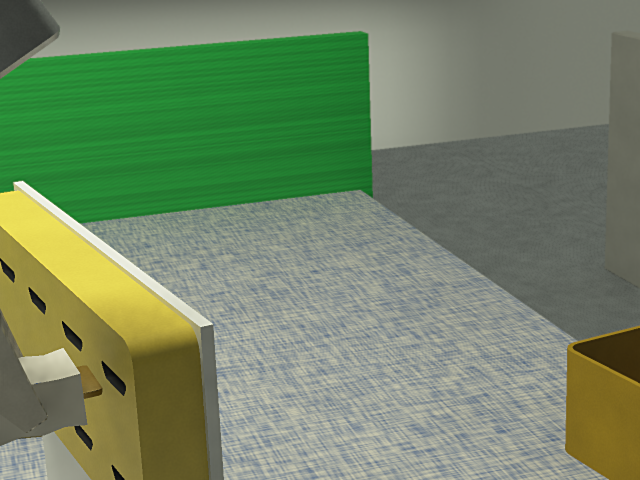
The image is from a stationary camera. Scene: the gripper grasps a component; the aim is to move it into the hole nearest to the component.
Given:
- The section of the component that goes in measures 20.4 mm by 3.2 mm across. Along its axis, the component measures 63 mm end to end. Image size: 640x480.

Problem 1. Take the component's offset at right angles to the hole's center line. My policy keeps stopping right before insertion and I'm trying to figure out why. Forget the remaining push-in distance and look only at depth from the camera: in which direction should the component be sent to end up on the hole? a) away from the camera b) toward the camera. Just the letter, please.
b
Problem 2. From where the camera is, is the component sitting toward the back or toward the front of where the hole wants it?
back
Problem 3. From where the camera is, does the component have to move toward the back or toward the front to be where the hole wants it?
front
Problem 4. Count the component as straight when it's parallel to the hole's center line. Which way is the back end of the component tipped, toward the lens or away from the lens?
Away from the lens
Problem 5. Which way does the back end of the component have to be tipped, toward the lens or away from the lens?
Toward the lens
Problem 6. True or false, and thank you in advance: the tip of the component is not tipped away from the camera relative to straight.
True
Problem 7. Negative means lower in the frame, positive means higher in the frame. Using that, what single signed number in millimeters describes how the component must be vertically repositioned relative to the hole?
-1 mm
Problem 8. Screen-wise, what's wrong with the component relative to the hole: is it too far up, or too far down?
It's too far up on the screen.
